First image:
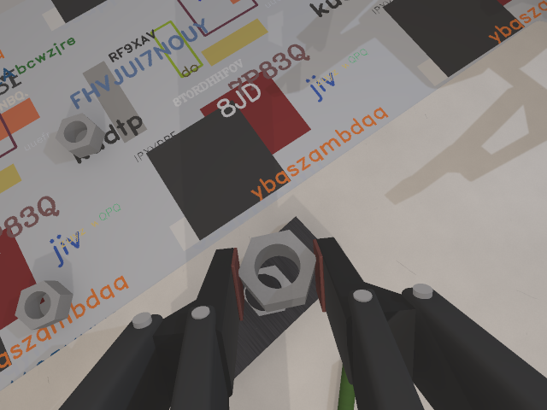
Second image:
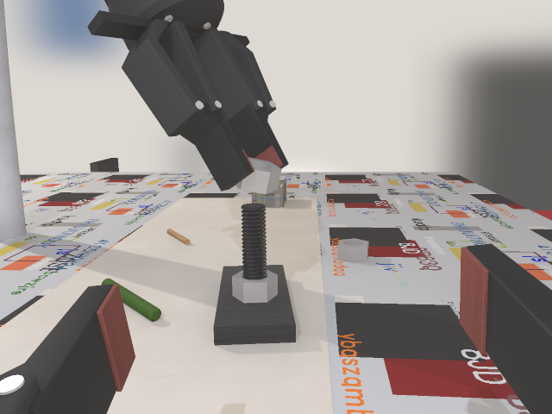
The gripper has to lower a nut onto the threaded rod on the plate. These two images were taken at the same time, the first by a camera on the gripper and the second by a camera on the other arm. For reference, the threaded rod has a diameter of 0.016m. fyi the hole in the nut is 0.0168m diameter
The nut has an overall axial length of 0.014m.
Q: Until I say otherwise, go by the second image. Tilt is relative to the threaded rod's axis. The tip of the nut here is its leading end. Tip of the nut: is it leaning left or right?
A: Left.
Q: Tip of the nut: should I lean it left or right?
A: Right.
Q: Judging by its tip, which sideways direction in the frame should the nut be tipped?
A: Right
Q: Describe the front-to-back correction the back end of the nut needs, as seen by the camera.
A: Leaning away from the camera
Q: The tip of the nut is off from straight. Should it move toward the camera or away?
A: toward
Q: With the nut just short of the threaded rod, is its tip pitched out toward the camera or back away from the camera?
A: Back away from the camera
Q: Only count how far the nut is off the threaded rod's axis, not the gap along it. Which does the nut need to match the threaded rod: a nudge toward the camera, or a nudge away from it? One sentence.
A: It needs a nudge away from the camera.
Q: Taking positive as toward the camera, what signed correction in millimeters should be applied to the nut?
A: -9.7 mm
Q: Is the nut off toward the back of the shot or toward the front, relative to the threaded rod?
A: Toward the front
